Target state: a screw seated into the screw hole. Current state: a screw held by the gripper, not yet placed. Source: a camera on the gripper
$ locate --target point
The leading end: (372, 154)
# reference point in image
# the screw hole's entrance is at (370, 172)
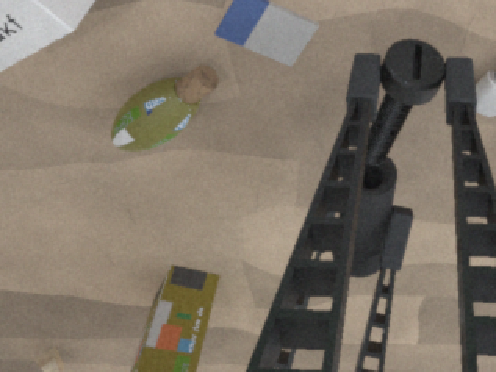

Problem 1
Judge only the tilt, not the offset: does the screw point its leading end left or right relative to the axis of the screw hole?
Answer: left
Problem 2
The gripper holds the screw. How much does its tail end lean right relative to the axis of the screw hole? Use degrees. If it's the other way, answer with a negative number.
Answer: 10
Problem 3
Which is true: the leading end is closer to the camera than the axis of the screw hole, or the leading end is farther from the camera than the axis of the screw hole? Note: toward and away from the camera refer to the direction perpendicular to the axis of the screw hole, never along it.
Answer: farther
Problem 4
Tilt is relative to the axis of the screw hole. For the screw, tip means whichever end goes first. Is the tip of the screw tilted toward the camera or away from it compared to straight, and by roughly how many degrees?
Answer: Away from the camera, 10°
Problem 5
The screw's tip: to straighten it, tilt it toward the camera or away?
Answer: Toward, by 10°.
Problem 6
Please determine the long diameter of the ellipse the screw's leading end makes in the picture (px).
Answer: 27
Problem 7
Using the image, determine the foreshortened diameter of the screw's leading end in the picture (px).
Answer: 23
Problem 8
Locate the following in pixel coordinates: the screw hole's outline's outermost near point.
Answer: (368, 185)
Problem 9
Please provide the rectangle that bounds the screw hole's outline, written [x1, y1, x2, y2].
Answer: [355, 160, 385, 185]
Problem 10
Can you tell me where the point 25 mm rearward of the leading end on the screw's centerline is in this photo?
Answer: (390, 117)
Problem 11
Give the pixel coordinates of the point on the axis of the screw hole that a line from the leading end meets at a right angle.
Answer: (371, 162)
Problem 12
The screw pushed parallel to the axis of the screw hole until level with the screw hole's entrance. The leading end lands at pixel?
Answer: (371, 164)
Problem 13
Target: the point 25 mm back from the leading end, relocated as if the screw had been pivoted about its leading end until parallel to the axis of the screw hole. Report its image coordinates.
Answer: (379, 105)
